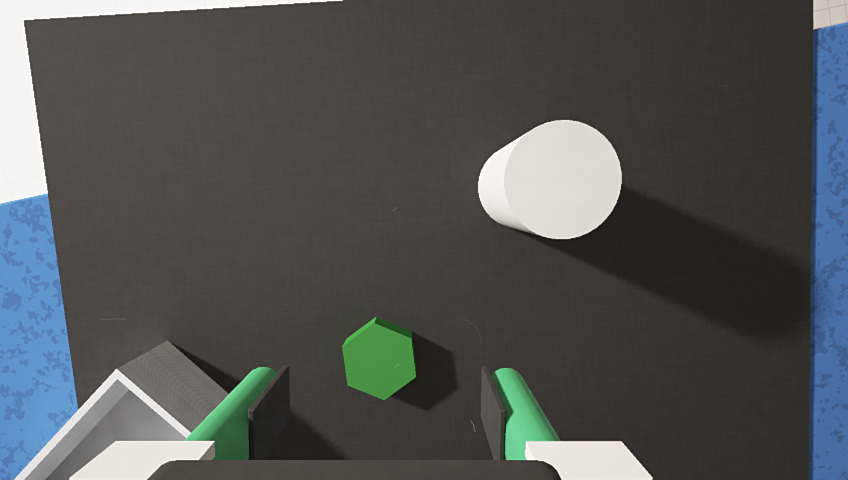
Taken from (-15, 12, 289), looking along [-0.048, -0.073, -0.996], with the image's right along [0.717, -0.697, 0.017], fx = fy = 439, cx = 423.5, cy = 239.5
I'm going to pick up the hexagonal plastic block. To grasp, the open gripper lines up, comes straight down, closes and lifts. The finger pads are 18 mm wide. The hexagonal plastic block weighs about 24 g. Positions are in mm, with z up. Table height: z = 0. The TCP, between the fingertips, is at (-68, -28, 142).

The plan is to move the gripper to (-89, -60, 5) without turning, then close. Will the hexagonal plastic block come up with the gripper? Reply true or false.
false
